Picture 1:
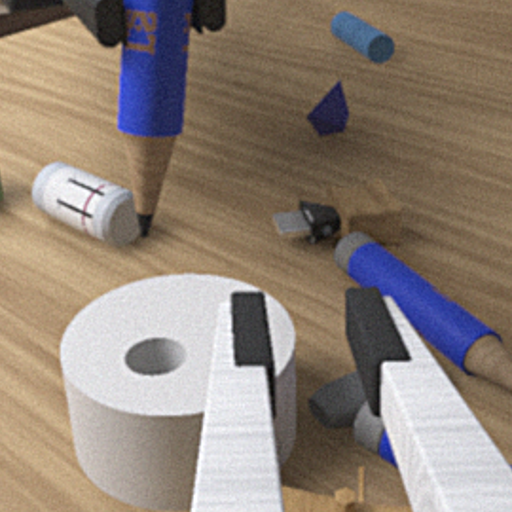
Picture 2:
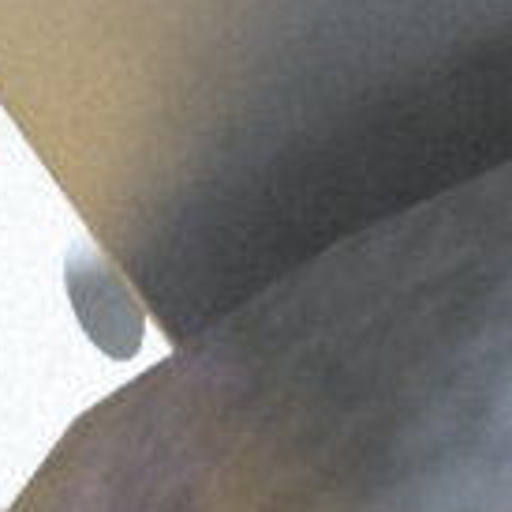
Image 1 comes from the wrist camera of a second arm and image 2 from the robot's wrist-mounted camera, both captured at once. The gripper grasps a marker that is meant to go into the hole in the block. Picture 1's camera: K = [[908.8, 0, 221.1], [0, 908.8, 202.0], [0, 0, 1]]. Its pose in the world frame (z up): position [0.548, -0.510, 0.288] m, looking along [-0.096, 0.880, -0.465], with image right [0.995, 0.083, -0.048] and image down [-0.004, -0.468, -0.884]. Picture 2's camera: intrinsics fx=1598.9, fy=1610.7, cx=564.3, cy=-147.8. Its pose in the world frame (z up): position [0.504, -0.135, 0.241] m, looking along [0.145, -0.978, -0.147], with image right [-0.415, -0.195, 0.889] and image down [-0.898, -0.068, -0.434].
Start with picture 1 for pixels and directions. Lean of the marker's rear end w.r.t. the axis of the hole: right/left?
Right

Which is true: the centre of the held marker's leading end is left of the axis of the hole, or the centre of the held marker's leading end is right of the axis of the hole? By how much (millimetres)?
0 mm

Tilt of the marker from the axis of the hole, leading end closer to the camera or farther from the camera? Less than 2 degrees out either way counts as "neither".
Closer

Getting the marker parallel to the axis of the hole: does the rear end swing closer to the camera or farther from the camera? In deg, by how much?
Closer, 9.2 degrees
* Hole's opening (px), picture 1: (155, 356)
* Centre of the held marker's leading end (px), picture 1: (144, 237)
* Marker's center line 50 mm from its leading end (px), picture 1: (156, 33)
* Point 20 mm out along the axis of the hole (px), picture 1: (149, 293)
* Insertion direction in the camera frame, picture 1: [0.05, 0.88, 0.47]
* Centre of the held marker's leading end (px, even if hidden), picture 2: (368, 170)
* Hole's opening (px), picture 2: (105, 295)
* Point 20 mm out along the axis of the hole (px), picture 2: (246, 229)
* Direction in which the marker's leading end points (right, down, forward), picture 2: [-0.78, 0.54, 0.31]
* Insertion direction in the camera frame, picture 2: [-0.89, 0.43, 0.15]
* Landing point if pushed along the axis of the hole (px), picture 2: (106, 293)
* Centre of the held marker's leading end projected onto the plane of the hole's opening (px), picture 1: (156, 357)
